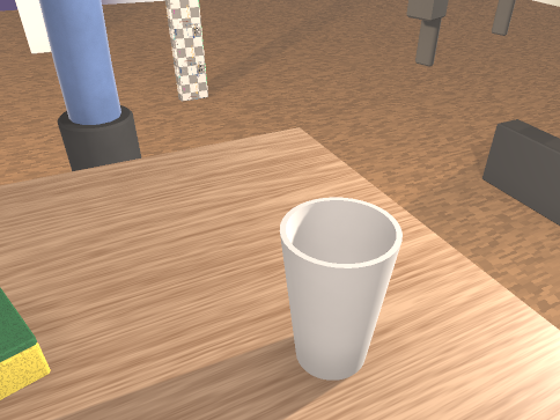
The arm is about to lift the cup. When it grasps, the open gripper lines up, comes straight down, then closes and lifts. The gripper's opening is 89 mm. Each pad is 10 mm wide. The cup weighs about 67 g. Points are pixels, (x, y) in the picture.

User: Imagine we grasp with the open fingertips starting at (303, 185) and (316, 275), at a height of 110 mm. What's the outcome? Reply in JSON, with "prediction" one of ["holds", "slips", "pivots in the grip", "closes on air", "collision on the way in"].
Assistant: {"prediction": "closes on air"}
